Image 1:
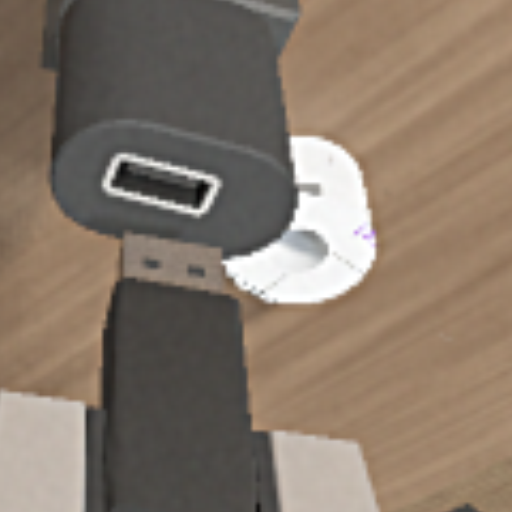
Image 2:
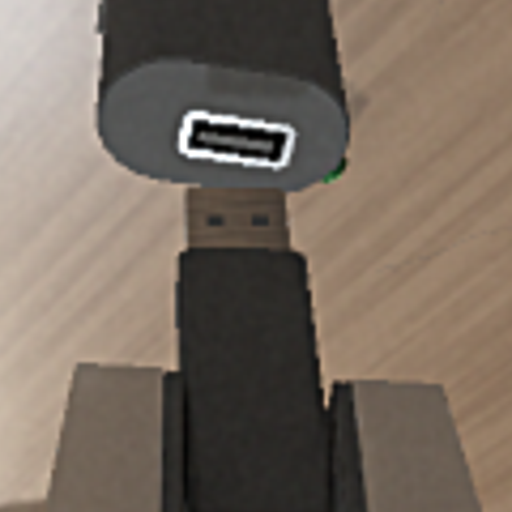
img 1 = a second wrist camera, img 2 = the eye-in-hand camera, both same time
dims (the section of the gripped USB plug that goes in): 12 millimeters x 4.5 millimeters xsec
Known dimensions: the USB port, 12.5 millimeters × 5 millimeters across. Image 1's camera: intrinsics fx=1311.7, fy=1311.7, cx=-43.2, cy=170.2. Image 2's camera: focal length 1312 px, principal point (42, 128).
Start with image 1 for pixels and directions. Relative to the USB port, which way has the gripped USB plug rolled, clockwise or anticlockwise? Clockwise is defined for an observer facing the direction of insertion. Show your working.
Across its leading end, its midline runs from (120, 245) to (217, 262)
Matched to the USB port, that would run from (122, 240) to (215, 267)
So it's rolled about 7° anticlockwise
Final answer: Anticlockwise

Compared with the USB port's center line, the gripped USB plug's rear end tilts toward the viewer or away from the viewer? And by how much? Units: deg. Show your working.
If it were straight, the gripped USB plug would be seen about 43° from end-on
It's seen about 36° from end-on
Its rear end leans 43 - 36 = 7° toward the viewer, so its leading end points away from the viewer
Final answer: Toward, 7°
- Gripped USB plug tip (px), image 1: (169, 254)
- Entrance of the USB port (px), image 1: (160, 184)
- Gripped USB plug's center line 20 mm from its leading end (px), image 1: (171, 361)
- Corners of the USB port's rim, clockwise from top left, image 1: (120, 158), (213, 182), (200, 209), (108, 186)
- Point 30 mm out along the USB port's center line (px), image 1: (166, 356)
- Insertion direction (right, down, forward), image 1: [0.10, -0.64, 0.76]
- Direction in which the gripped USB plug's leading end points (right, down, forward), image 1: [0.12, -0.54, 0.83]
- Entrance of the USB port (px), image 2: (236, 140)
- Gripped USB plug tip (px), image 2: (233, 199)
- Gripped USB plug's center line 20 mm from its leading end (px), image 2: (243, 328)
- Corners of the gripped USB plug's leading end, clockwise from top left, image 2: (185, 185), (284, 187), (281, 213), (183, 211)
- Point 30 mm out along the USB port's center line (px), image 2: (245, 300)
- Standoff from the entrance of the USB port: 12.6 mm
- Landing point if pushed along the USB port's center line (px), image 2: (230, 138)
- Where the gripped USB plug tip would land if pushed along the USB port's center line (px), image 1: (166, 187)
